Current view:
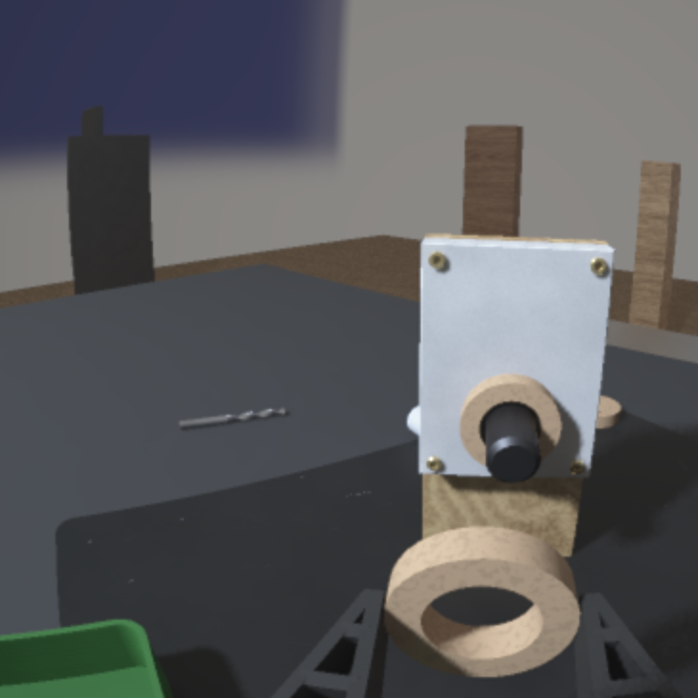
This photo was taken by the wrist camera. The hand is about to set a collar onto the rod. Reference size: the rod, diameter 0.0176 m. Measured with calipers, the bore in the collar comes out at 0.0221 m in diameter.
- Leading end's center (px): [482, 592]
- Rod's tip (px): [513, 463]
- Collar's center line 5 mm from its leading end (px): [481, 610]
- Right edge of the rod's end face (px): [535, 462]
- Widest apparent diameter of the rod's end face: 44 px
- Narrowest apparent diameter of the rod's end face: 36 px
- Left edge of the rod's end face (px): [491, 465]
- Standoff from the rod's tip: 69.5 mm
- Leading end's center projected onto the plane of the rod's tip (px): [483, 430]
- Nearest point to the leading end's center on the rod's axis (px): [527, 630]
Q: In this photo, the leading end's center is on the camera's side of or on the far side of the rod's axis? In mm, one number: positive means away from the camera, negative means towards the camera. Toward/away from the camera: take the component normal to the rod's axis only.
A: -12.5
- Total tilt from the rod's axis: 2°
